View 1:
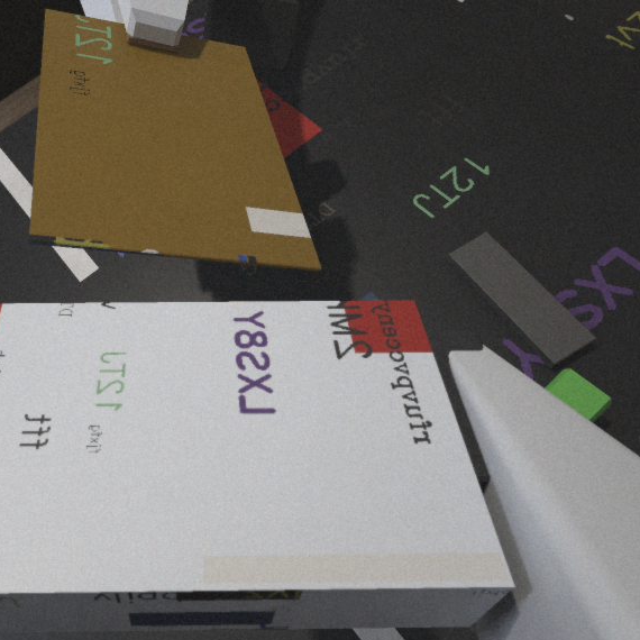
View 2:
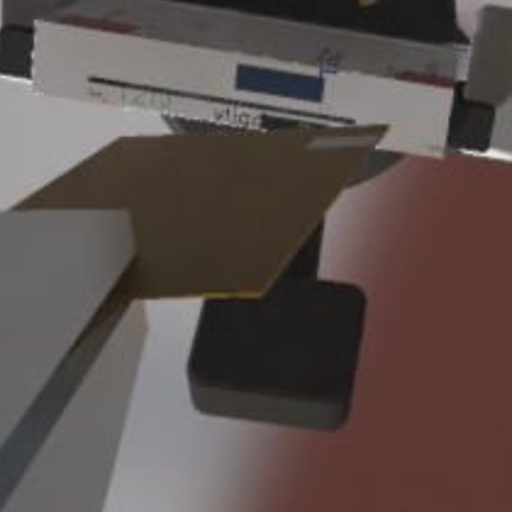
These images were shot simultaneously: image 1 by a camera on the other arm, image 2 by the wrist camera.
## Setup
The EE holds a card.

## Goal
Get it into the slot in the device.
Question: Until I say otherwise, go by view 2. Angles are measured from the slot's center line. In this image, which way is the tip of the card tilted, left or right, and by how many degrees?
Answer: Right, 6 degrees

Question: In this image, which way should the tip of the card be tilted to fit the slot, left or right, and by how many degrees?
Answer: Left, 6 degrees

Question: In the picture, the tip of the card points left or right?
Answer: right

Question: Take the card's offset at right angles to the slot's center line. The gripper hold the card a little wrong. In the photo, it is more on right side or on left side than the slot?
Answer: Right side

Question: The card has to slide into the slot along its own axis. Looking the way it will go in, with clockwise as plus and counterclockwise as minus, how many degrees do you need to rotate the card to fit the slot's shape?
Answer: +14°

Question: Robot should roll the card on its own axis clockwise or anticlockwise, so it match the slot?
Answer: clockwise

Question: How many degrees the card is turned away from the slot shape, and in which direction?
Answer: 14° counterclockwise

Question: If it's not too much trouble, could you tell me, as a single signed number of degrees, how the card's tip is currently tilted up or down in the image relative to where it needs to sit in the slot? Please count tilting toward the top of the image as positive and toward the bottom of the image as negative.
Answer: +2°

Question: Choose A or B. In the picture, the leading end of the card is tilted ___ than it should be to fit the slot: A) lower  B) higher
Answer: B

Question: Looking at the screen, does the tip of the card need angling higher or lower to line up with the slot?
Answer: Lower

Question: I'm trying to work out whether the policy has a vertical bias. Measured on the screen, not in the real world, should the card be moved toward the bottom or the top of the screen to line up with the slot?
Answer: Top
